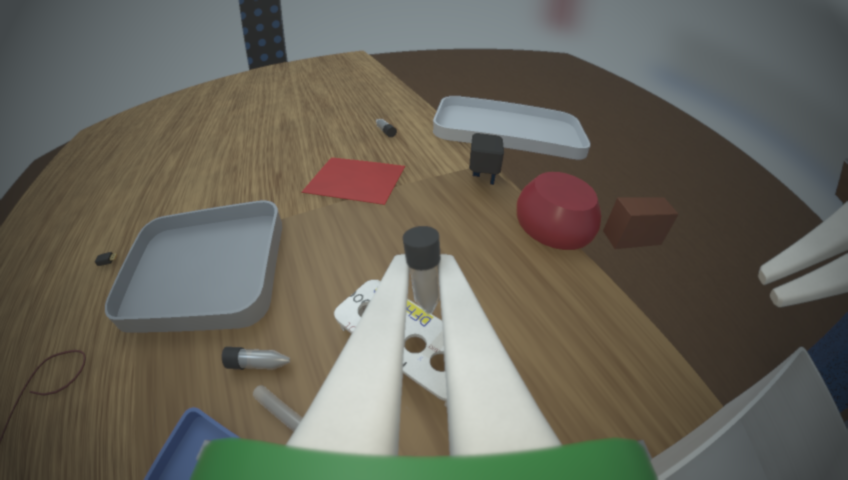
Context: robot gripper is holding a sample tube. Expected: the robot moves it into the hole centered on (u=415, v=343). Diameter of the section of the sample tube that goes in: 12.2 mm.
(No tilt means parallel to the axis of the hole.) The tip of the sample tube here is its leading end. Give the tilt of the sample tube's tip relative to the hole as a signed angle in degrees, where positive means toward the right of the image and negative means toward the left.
+6.1°

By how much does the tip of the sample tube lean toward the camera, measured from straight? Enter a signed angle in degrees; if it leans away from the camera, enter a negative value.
7.5°

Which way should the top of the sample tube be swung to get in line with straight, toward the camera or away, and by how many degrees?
Toward the camera, 7.5°

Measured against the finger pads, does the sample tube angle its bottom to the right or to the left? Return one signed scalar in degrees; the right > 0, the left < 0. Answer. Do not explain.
4.8

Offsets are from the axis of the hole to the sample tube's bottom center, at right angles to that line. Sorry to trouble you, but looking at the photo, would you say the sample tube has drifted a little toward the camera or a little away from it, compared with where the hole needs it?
toward

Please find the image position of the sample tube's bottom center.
[429, 312]

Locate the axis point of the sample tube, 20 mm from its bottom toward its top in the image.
[425, 282]

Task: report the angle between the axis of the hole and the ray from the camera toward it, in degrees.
29.2 degrees

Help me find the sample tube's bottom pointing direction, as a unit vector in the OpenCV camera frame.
[0.08, 0.81, 0.58]

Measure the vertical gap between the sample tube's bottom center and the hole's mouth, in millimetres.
36.0 mm

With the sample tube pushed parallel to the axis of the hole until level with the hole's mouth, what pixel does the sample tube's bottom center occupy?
[427, 348]
